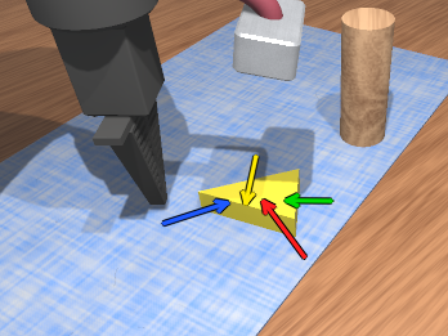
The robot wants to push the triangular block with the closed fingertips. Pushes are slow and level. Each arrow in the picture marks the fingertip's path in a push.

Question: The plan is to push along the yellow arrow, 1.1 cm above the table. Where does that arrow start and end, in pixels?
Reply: From (255, 156) to (245, 203)

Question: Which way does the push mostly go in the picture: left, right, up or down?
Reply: down

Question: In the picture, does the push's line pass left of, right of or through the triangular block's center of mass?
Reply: Left of it

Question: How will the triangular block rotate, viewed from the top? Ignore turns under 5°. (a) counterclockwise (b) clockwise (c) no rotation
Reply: a
